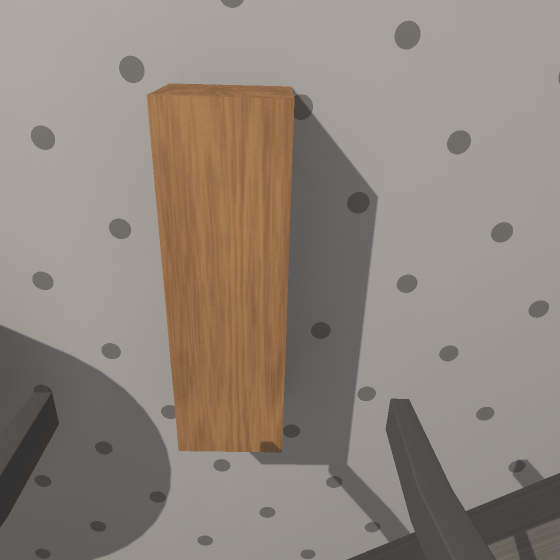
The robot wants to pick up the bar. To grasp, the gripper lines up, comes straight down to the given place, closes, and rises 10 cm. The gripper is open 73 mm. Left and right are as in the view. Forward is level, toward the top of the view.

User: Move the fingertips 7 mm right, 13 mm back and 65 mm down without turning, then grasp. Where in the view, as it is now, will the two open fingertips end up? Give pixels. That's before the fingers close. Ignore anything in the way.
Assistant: (157, 311) and (367, 316)

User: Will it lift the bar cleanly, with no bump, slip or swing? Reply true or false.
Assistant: true
